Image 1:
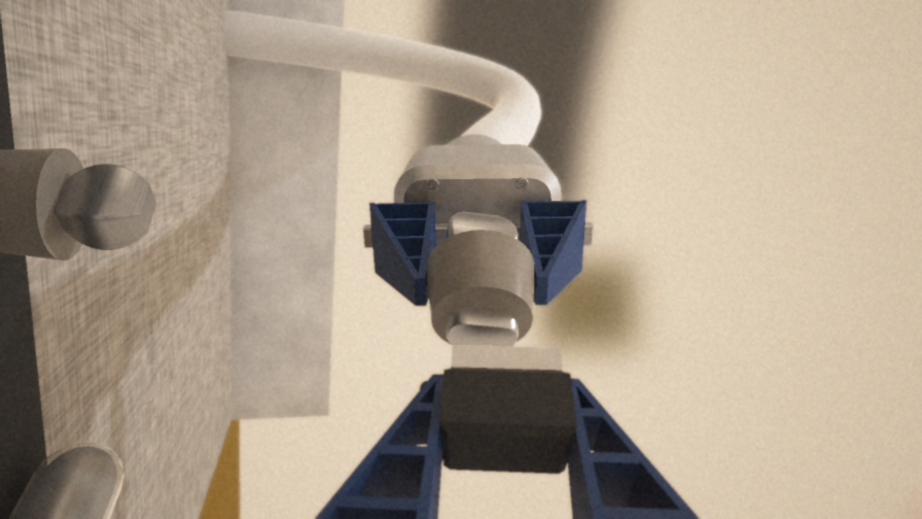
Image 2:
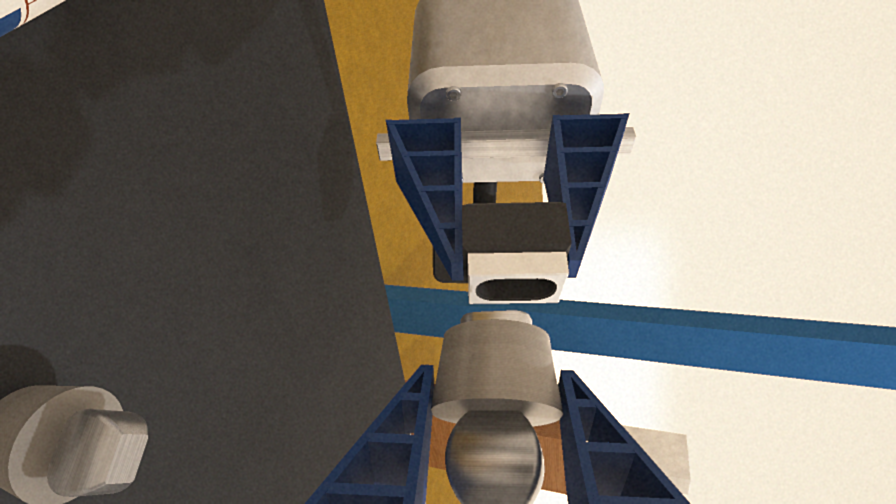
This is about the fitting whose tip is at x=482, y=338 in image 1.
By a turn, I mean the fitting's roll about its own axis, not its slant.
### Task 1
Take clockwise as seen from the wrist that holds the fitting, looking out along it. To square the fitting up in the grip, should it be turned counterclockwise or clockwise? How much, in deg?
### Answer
Clockwise, 9.6°
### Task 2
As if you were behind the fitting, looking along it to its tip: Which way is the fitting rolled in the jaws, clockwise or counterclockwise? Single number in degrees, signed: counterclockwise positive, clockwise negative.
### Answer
9.6
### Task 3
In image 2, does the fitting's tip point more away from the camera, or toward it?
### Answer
Away
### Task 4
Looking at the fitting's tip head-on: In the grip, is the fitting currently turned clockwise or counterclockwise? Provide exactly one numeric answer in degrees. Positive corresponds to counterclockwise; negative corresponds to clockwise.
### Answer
-9.6
